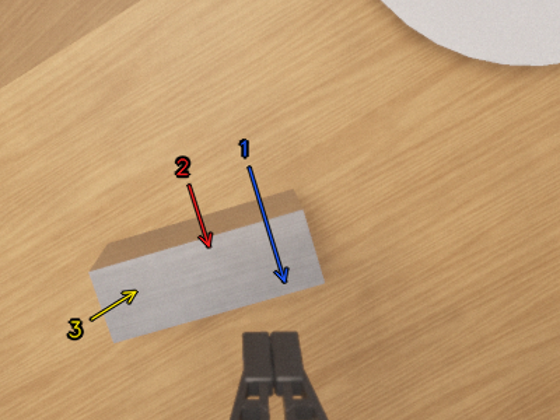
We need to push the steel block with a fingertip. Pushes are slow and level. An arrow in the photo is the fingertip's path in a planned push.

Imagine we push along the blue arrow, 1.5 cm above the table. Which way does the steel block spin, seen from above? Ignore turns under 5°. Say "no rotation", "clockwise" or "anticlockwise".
clockwise
